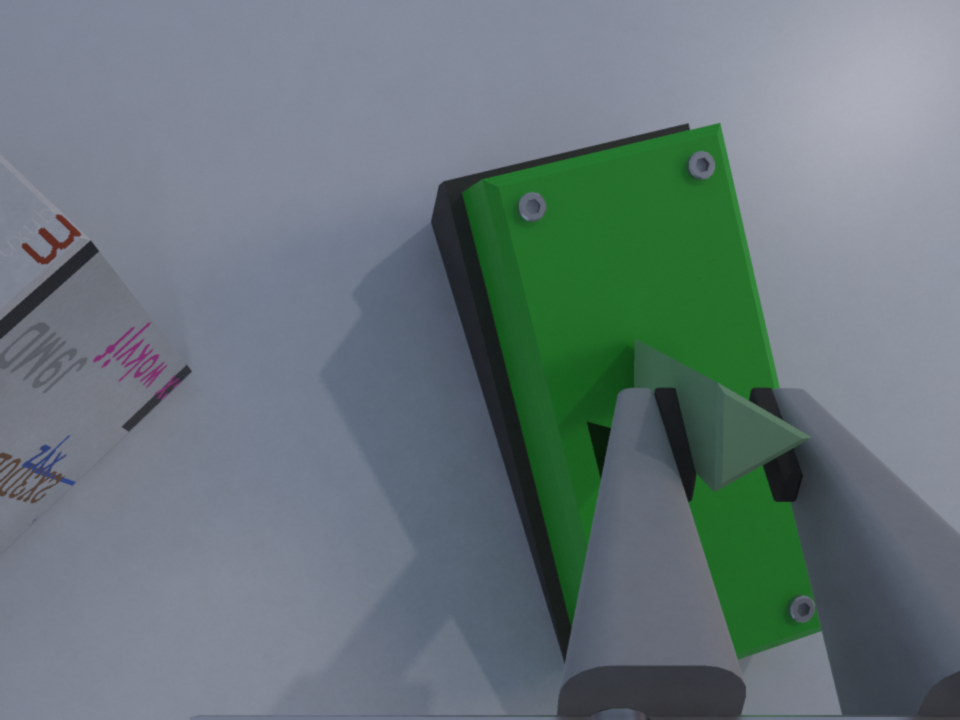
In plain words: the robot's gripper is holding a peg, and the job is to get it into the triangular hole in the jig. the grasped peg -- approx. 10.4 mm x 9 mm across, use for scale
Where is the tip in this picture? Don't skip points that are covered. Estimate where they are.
(654, 374)
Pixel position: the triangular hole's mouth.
(616, 452)
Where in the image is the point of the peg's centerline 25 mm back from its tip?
(690, 398)
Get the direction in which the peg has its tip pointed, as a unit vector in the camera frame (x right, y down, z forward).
[0.00, -0.10, 0.99]
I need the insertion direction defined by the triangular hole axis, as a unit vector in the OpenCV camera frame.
[-0.19, -0.05, 0.98]
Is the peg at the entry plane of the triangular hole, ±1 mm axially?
Yes
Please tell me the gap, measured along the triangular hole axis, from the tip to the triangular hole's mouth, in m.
0.0009
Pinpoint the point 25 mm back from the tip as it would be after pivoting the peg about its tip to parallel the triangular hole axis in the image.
(729, 386)
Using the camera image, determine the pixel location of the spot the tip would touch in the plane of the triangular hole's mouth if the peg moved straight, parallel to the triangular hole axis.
(652, 373)
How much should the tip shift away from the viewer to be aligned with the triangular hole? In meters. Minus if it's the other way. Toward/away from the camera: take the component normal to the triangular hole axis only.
-0.0020
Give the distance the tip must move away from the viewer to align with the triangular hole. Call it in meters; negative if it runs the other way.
-0.0020
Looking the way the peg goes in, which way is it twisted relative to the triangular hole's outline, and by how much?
Clockwise, 14°
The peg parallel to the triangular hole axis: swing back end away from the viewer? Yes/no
Yes
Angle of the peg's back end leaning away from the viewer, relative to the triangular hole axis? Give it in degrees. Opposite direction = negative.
-10
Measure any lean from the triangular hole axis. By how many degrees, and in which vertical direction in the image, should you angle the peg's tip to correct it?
6° down
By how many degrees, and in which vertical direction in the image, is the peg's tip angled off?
6° up
